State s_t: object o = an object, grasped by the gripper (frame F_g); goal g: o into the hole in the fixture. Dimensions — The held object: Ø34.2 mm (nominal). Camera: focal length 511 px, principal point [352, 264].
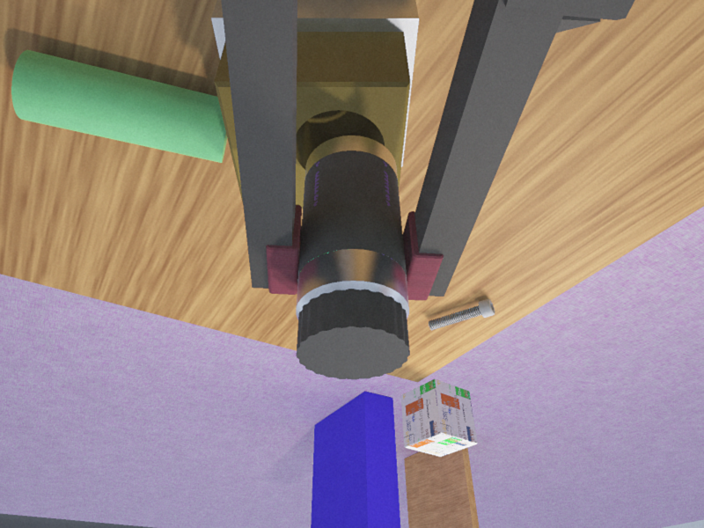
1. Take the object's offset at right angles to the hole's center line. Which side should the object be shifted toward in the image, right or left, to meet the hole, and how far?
Left, 4.6 mm
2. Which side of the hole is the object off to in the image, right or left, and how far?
Right, 4.6 mm
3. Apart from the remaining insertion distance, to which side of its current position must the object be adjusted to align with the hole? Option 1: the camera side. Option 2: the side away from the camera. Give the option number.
1
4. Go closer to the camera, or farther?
Closer.
